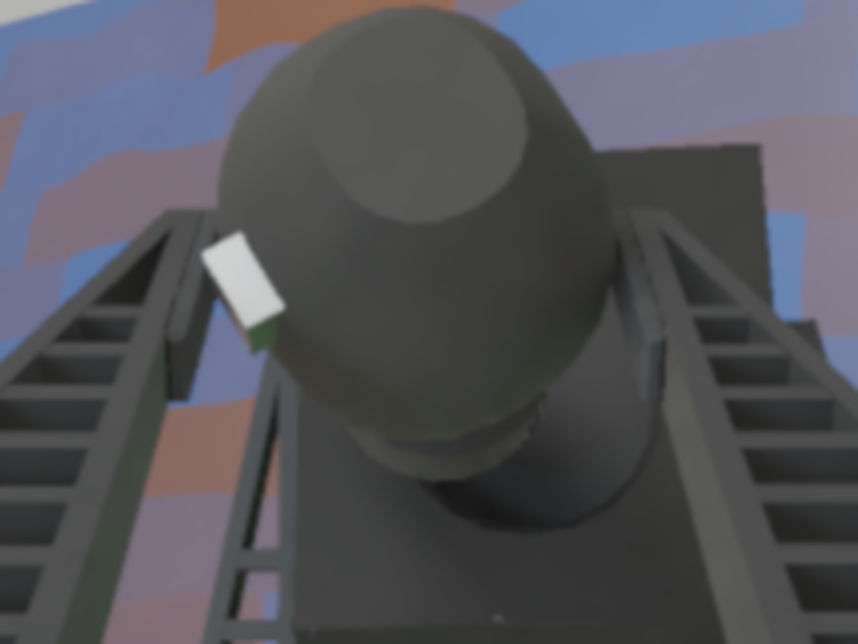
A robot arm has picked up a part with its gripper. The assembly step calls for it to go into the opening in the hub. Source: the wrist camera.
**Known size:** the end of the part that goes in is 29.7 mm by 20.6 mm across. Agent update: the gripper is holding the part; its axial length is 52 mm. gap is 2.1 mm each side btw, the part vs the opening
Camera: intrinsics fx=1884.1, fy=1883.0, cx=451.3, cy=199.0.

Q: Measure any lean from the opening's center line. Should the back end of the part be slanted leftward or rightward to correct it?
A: It should be slanted leftward.
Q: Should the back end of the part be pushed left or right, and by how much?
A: Left, 6°
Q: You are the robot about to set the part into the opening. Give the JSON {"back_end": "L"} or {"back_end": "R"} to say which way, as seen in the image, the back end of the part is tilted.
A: {"back_end": "R"}
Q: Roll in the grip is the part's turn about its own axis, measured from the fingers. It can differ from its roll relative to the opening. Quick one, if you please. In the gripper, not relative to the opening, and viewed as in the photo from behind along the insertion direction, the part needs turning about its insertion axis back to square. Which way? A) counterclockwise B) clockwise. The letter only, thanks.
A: B
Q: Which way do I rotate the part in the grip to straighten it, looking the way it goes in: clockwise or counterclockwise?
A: clockwise
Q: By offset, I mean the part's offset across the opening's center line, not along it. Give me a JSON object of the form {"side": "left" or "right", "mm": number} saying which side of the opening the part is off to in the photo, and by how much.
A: {"side": "left", "mm": 10.2}
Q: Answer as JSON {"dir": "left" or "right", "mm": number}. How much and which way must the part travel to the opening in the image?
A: {"dir": "right", "mm": 10.2}
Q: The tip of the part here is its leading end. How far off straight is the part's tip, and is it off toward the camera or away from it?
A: 5°, away from the camera
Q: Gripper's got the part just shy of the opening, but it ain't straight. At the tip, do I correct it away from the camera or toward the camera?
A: Toward
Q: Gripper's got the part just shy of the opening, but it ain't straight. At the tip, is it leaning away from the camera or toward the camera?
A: Away
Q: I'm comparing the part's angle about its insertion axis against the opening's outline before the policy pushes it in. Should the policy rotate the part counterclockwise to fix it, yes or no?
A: No.
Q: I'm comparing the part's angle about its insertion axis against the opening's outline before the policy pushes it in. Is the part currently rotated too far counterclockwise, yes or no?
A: Yes.
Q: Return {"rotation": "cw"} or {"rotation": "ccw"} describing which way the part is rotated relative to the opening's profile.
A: {"rotation": "ccw"}
